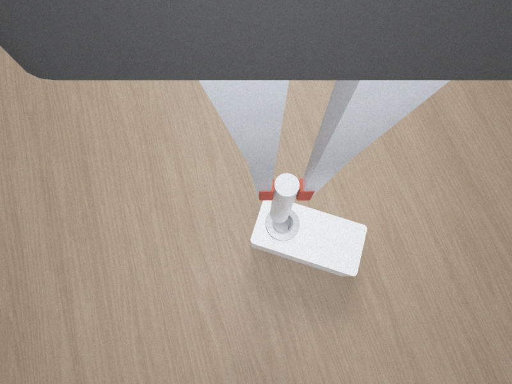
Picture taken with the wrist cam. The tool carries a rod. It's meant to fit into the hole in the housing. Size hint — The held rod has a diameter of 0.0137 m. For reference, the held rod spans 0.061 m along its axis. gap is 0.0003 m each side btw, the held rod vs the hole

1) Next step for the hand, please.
Swing the rod's top 4° down in the image, pivoting on its tip. Move the rod 5.1 mm right and 2.5 mm down in the image. Then push it straight in.

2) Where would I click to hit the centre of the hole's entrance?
(282, 223)

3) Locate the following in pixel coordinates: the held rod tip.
(279, 214)

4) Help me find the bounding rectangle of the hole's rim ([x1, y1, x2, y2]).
[273, 214, 291, 232]

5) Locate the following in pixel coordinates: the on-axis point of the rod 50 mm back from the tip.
(285, 191)

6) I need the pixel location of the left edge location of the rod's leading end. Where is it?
(269, 214)

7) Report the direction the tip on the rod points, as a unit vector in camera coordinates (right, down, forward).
[0.00, 0.33, 0.94]

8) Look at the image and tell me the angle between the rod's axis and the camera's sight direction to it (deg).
16°

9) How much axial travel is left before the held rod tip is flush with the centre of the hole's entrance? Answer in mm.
Can't tell exactly when looking along the axis: roughly 19 to 45 mm. A side view would help.

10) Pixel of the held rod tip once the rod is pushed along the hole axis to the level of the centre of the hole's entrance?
(276, 220)
